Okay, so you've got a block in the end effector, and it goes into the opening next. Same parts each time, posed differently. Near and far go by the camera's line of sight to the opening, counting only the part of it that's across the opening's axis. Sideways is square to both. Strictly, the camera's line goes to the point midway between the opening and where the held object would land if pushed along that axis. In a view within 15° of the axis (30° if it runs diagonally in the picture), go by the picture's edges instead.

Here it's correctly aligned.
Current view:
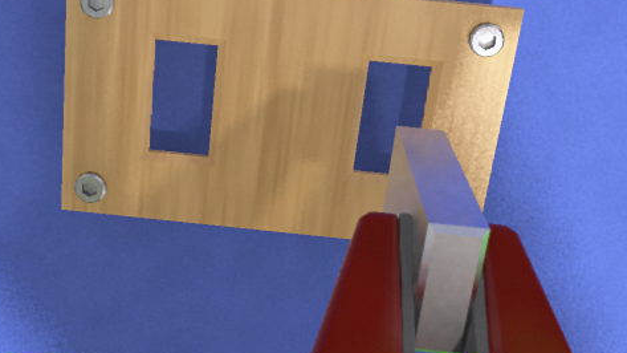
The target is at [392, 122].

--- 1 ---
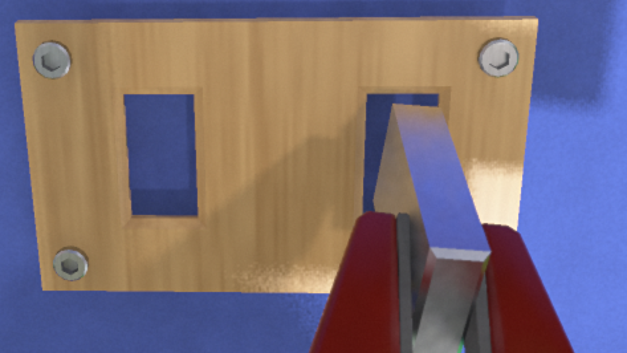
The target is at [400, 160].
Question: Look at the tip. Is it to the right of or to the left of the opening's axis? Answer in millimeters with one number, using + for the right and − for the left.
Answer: 1
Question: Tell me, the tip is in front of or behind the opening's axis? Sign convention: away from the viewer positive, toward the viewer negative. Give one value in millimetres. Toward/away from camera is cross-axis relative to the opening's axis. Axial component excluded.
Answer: -3
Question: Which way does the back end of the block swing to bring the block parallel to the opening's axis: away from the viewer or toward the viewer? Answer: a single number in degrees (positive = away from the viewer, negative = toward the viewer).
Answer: -11
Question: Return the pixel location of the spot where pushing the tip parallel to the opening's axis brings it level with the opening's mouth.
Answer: [401, 142]

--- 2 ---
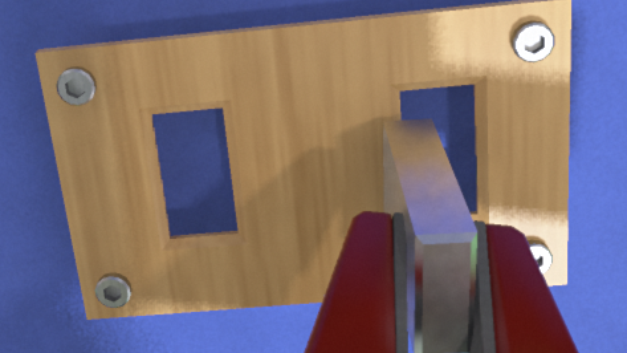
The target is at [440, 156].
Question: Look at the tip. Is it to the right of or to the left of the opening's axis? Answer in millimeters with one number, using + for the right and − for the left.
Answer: -6
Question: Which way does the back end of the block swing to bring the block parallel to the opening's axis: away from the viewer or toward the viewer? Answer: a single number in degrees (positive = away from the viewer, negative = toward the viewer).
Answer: -4
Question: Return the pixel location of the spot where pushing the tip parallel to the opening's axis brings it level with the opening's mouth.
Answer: [405, 168]

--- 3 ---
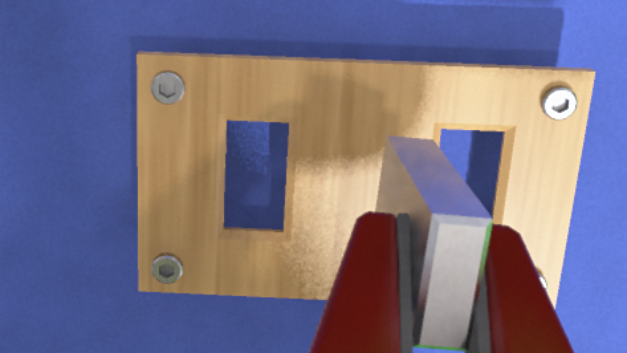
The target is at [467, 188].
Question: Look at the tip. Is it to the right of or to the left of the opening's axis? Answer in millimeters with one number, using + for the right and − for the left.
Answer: -10
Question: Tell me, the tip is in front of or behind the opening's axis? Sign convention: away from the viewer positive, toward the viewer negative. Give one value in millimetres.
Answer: -14
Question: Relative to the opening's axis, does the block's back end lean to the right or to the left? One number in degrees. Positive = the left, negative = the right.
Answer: -4
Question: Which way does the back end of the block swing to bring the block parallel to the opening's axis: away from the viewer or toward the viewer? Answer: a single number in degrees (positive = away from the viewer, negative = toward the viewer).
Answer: 2
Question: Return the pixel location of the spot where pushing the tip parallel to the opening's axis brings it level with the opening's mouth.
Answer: [383, 140]

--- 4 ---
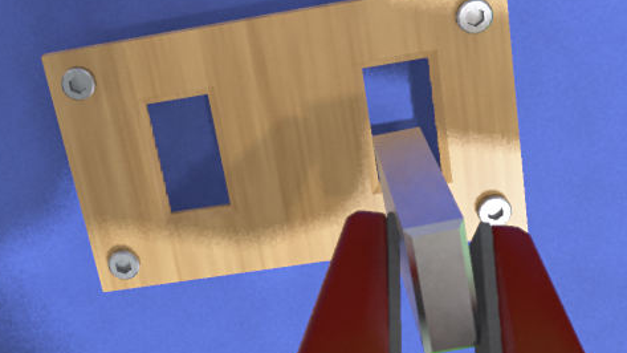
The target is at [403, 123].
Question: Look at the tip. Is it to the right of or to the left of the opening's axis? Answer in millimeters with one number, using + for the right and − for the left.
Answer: -3
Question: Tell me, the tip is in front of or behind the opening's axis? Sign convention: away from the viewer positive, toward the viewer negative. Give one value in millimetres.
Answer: 2
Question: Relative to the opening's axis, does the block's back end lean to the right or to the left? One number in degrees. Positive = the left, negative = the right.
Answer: -2
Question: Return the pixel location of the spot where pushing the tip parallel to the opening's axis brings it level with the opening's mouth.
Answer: [391, 139]

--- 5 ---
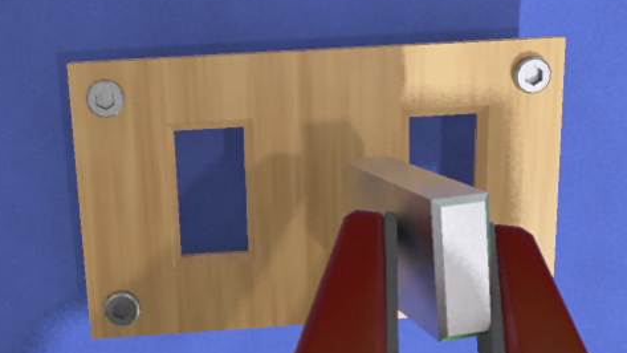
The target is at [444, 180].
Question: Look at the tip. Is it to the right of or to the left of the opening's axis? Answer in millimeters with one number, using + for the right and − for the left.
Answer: -15
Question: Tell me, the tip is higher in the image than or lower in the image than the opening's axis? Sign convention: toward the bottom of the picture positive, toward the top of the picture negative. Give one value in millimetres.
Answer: 2
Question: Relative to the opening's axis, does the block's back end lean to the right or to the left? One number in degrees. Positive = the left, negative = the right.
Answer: -7
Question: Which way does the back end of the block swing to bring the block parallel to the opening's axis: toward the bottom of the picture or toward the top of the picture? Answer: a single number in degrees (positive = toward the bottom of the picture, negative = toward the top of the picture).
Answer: 7
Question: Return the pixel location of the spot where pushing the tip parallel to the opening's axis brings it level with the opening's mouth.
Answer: [354, 196]
